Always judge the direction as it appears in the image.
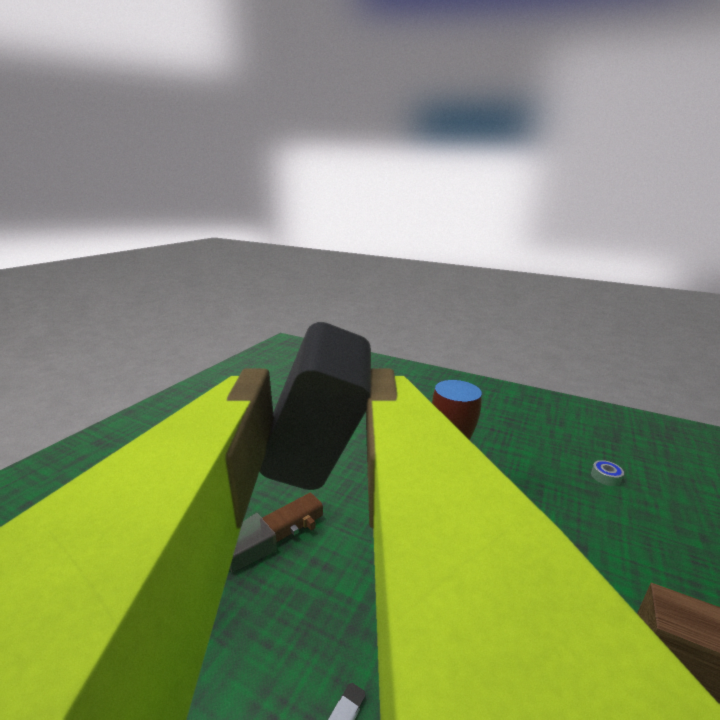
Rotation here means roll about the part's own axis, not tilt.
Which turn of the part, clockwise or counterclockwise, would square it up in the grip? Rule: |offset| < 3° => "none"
counterclockwise
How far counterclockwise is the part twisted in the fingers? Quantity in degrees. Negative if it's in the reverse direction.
-23.1
